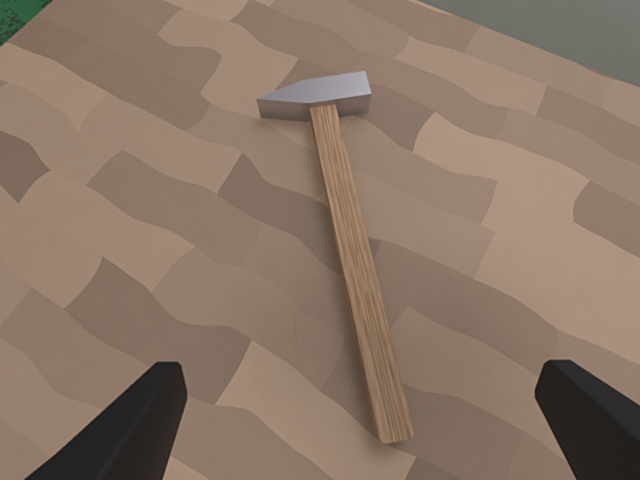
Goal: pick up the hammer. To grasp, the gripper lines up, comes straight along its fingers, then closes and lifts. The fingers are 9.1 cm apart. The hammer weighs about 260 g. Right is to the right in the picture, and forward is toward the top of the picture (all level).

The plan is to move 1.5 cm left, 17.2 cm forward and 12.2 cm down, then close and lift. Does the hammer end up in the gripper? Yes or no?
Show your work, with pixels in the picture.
Open fingertips: [253, 122] and [376, 121]
Their height above the table: 0.8 cm
Way in: clear.
The fingers overlap it by 1.7 cm from their tips.
Width at the pads: 2.0 cm
Once gripped, the pads press on it head-on.
Weight: about 260 g
Center of mass: [327, 119]
The pads can hold that.
Answer: Yes

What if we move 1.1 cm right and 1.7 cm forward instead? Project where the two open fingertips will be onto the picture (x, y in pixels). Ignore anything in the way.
[232, 313] and [567, 312]

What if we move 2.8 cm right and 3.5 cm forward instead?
[295, 248] and [610, 246]

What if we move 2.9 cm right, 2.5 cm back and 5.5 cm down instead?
[305, 444] and [545, 443]
